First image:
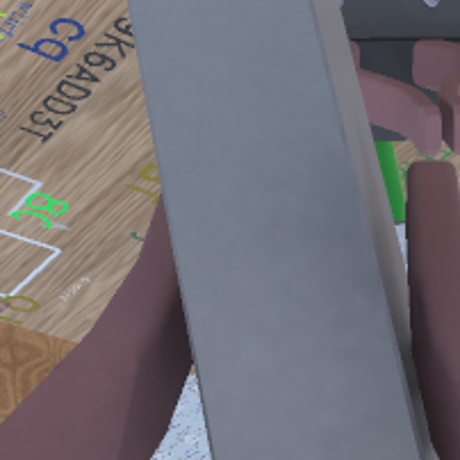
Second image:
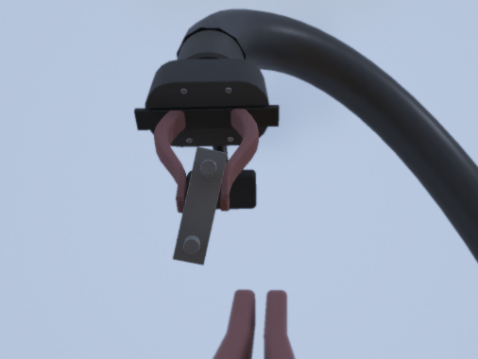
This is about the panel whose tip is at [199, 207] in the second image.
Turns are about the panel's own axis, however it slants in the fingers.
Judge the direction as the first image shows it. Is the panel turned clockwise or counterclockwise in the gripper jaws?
Counterclockwise
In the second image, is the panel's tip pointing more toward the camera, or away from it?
Toward
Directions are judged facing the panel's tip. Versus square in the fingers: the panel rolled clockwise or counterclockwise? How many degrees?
14° clockwise
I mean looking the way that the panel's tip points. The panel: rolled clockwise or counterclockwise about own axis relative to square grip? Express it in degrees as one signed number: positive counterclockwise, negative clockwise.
14
